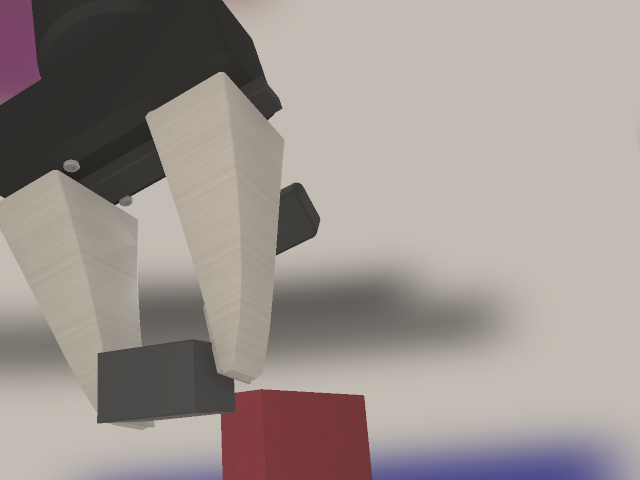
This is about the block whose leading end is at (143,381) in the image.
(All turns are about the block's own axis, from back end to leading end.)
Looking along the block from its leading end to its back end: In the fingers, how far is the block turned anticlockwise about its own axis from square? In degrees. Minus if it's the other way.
-16
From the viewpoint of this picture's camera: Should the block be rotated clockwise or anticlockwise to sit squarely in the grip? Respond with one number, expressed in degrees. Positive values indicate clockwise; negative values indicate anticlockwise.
-16
